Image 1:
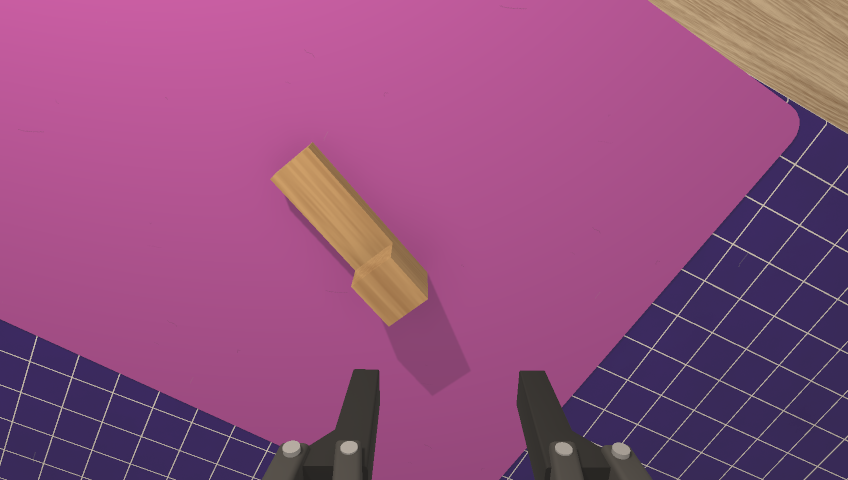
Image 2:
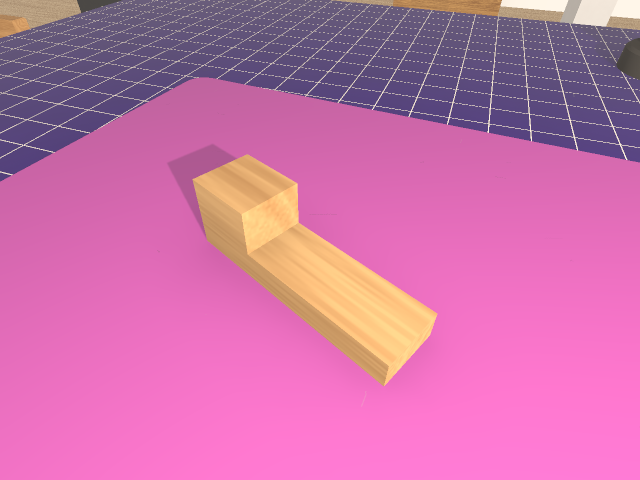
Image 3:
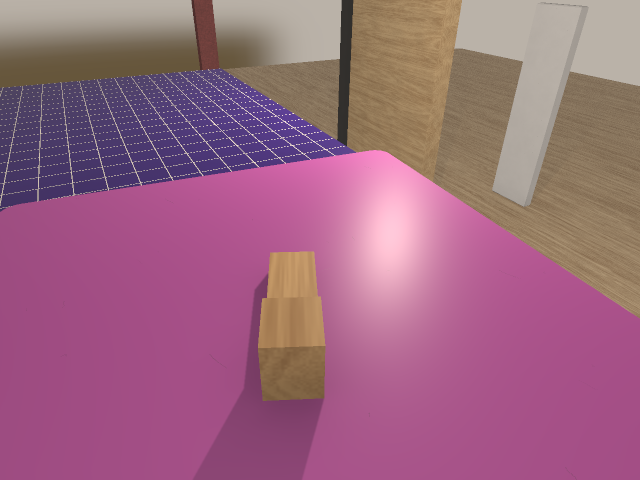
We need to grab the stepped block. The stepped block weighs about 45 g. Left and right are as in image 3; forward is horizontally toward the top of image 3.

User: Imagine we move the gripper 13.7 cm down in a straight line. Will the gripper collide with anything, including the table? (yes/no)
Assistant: no
